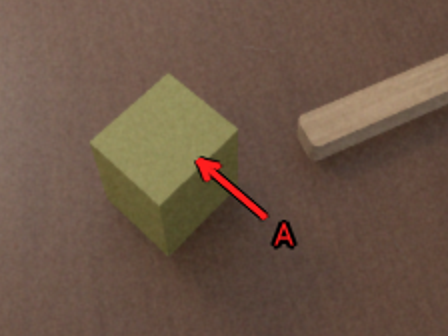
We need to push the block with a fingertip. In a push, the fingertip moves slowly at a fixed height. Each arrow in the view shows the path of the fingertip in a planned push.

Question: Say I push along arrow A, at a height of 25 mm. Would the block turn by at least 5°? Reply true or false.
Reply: true
